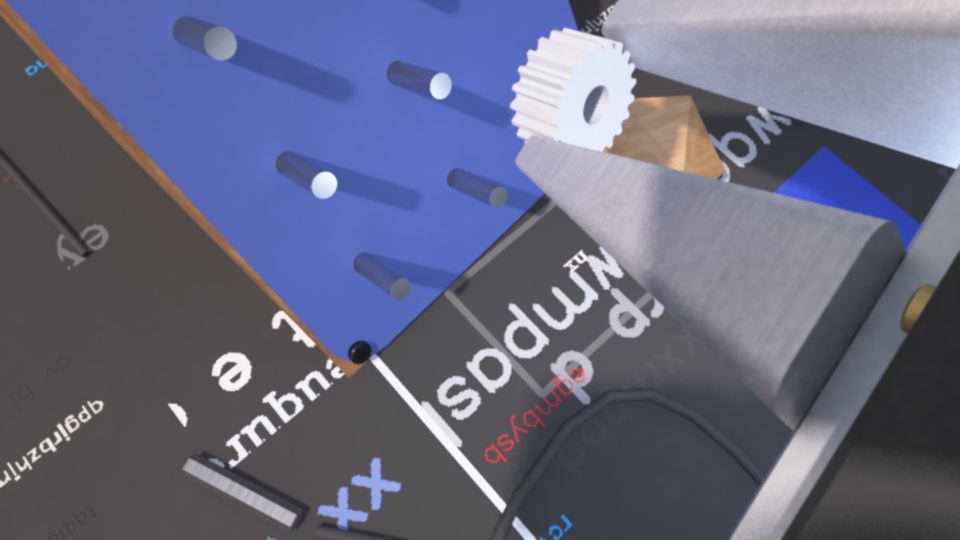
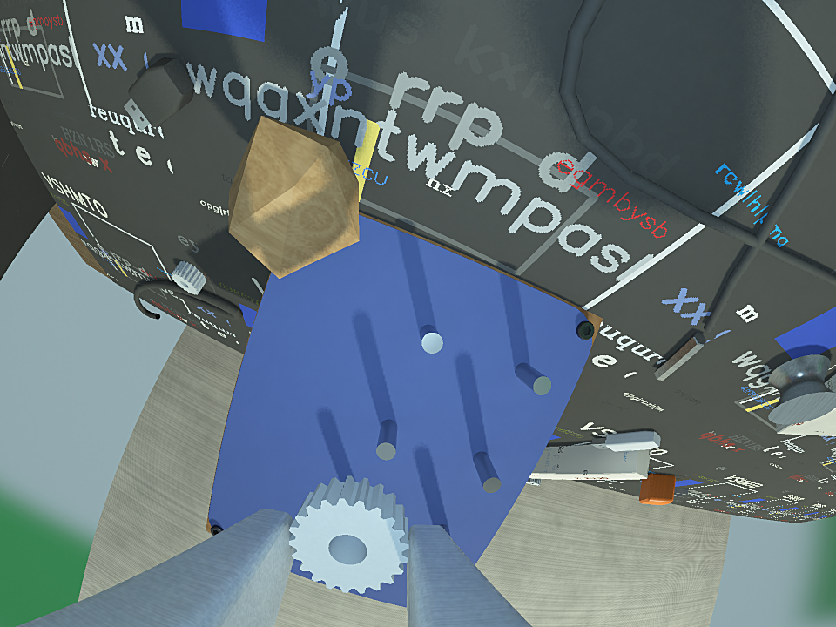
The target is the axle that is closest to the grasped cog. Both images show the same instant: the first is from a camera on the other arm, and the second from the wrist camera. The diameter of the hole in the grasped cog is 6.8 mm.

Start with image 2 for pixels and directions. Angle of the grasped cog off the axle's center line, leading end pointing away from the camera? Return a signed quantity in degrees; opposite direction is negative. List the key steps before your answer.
Leading end at (354, 523)
10 mm back along its center line: (347, 550)
If it were straight, that would be at (347, 555)
The difference has a component of 4.9 px closer to the camera
At about 3.87 px/mm, that's 4.9 / 3.87 = 1.3 mm
Its rear end leans asin(1.3 / 10) = 7° that way, so its leading end points farther from the camera
Answer: +7

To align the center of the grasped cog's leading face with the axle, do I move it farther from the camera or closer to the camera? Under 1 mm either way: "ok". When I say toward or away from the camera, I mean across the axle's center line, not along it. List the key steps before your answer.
Image 2: leading end at (354, 523), axle at (386, 451)
Image 1: leading end at (553, 90), axle at (441, 86)
Let g be the gap along the axis, d the offset away from image 2's camera, and s the offset to the right in image 2
s ≈ -4.6 mm
In image 2 it looks 15.6 mm out along the axis: 0.45 g + 0.89 d + 0.04 s = 15.6
In image 1 it looks 19.5 mm out along the axis: 0.59 g - 0.71 d - 0.39 s = 19.5
Solving: g = 31.9 mm, d = 1.6 mm
Answer: closer
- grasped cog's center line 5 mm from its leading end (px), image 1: (574, 97)
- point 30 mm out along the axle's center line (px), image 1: (534, 113)
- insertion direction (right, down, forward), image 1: [-0.61, -0.36, 0.71]
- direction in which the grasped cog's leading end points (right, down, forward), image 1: [-0.67, -0.41, 0.62]
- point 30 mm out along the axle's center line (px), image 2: (378, 515)
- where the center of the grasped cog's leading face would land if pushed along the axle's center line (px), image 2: (368, 453)
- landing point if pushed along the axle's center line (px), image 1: (449, 64)
